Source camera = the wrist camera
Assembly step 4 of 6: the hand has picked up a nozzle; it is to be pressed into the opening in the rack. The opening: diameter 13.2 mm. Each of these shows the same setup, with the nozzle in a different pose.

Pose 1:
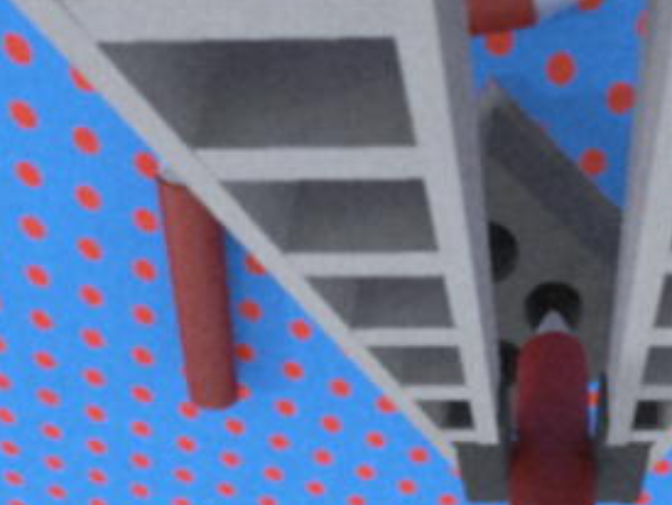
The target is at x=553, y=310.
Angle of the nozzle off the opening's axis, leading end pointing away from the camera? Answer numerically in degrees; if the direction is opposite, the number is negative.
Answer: 0

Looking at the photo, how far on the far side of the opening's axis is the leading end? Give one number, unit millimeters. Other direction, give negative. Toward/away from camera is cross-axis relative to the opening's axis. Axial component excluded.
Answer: 0.0

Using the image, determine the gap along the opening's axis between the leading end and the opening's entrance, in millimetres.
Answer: 2.6 mm

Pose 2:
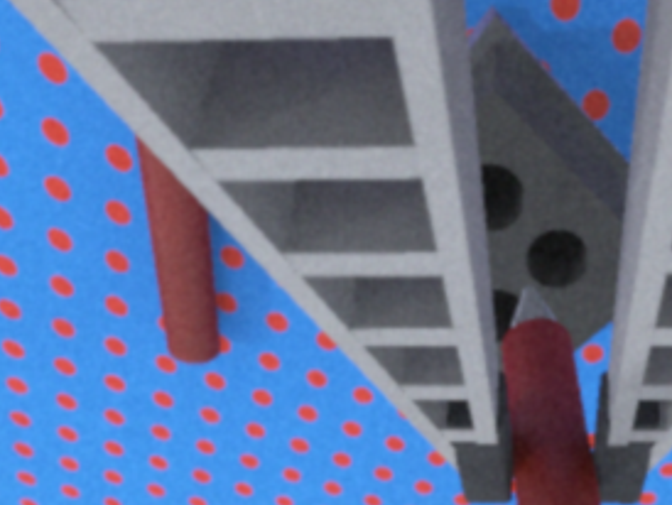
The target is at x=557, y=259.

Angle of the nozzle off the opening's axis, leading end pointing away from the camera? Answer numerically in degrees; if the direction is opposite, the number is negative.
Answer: -6

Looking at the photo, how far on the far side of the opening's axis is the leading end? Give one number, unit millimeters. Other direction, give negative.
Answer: 1.9

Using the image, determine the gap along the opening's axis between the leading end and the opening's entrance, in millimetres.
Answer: 8.2 mm

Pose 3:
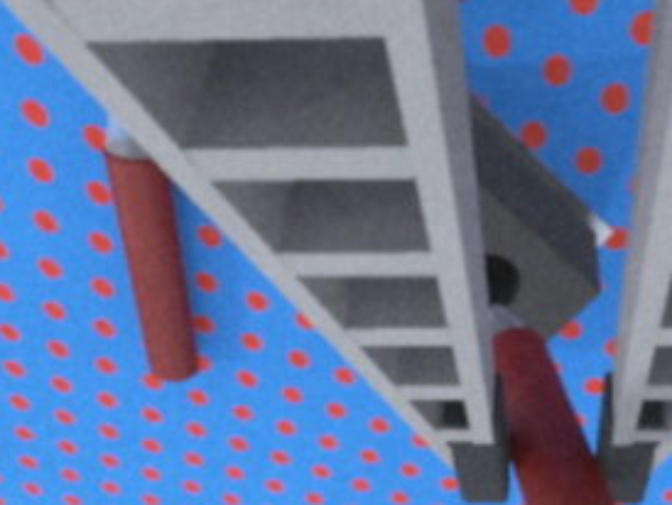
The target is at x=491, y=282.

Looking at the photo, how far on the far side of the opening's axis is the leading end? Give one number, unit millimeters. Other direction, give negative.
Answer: -1.0

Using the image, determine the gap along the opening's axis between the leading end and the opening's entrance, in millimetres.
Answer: 12.0 mm

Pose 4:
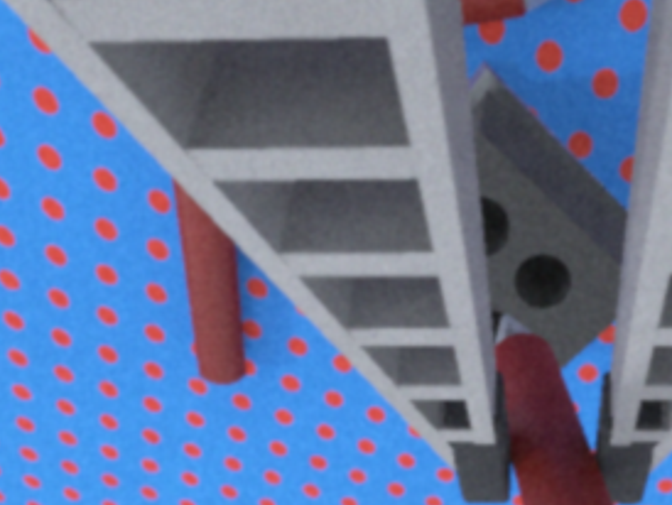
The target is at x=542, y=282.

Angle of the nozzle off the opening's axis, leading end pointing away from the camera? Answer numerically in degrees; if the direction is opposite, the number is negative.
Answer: 1

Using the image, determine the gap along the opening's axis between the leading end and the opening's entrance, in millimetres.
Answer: 17.8 mm

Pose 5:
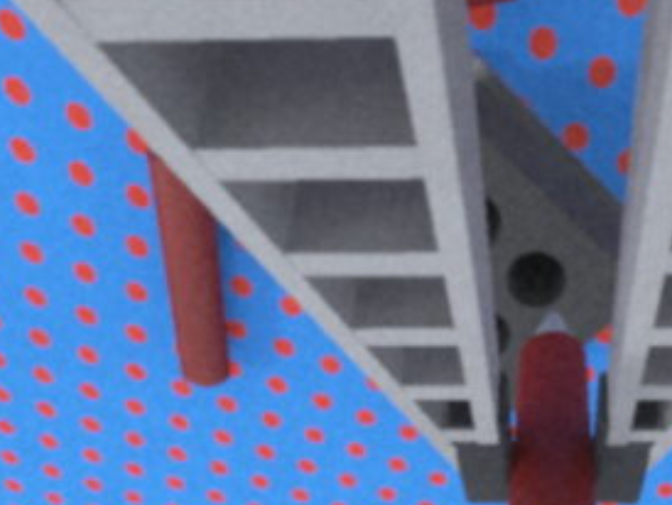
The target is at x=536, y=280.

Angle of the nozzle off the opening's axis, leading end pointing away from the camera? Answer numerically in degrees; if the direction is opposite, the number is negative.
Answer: 0

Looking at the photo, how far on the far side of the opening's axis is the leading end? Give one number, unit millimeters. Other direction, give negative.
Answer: 3.0

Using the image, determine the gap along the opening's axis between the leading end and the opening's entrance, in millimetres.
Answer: 9.9 mm

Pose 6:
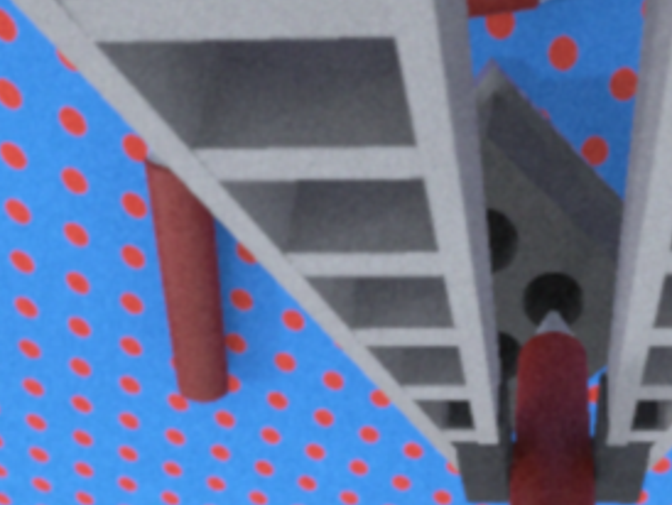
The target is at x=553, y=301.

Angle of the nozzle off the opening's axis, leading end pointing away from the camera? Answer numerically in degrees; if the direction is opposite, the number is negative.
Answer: 0

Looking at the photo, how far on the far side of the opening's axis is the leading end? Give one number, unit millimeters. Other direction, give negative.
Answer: 3.3

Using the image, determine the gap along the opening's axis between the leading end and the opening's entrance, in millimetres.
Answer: 0.2 mm

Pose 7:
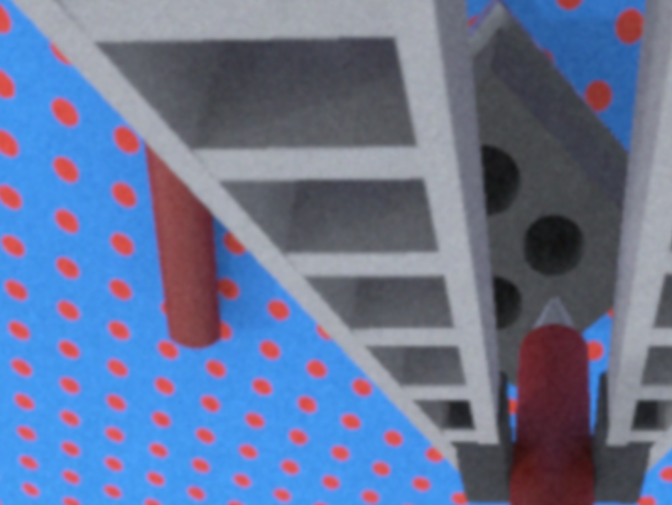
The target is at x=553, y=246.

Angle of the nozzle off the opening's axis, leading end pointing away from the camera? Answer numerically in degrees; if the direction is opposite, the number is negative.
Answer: -3

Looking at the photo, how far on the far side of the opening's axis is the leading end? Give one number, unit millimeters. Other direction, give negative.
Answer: 8.2

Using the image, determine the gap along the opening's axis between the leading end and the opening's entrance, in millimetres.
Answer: 8.1 mm

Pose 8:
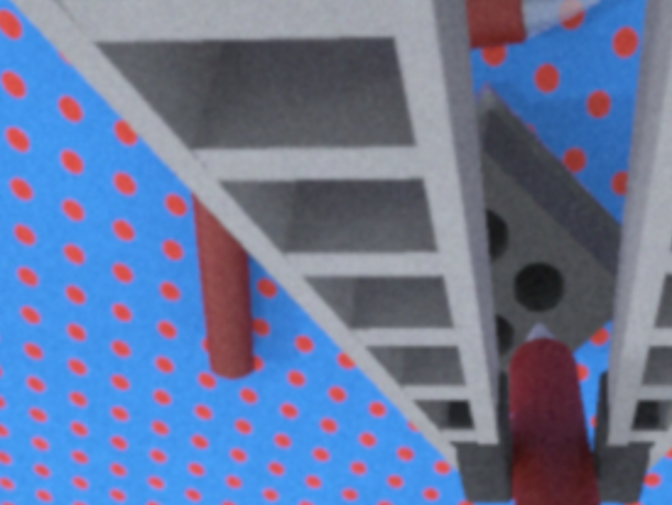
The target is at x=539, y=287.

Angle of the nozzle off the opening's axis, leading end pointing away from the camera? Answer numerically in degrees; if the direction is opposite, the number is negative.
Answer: 4

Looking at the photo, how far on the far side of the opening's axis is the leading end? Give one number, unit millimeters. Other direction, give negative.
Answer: -4.8

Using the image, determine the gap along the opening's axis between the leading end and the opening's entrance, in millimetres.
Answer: 27.5 mm
